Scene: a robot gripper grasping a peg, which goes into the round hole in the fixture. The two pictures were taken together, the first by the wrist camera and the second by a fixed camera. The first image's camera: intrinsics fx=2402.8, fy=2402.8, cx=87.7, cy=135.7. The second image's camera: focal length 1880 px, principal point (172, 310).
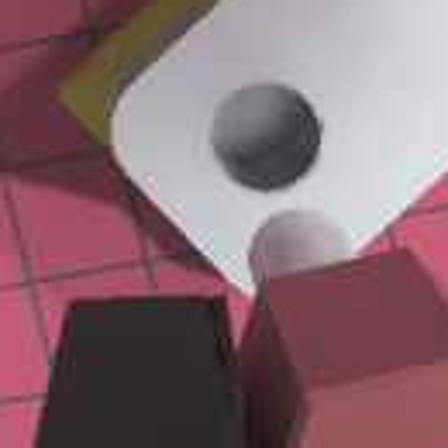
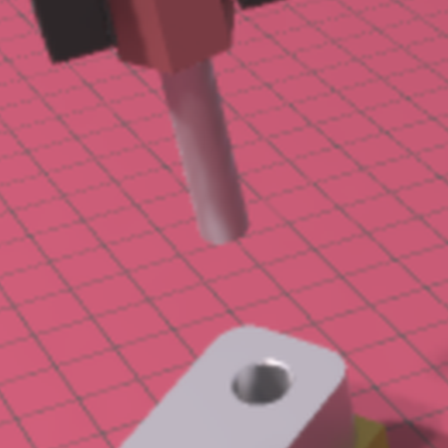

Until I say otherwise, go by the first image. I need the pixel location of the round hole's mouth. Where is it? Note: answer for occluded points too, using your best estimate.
(266, 138)
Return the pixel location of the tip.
(299, 257)
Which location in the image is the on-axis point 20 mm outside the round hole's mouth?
(287, 187)
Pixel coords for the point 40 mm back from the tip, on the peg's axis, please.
(376, 418)
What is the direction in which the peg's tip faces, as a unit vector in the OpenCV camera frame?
[-0.02, -0.17, 0.99]
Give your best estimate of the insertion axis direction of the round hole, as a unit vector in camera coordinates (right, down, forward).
[0.00, -0.18, 0.98]
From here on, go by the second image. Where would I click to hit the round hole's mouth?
(262, 382)
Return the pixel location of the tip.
(224, 227)
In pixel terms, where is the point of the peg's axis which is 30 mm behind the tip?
(183, 58)
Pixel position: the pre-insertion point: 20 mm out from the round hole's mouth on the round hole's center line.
(240, 284)
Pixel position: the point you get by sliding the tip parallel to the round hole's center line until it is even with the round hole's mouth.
(256, 368)
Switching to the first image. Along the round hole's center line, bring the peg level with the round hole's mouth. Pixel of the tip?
(268, 178)
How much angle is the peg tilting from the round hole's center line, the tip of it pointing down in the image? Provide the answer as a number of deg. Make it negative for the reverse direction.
+1
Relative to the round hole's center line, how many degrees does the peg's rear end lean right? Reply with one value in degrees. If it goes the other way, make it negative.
+1
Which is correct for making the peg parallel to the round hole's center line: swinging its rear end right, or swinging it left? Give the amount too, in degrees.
left, 1°
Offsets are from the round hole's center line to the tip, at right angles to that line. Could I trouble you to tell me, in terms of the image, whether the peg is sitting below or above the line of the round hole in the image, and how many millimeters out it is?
Below, 3.4 mm
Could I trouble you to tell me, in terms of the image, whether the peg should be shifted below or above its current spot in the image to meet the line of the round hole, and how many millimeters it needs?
Above, 3.4 mm
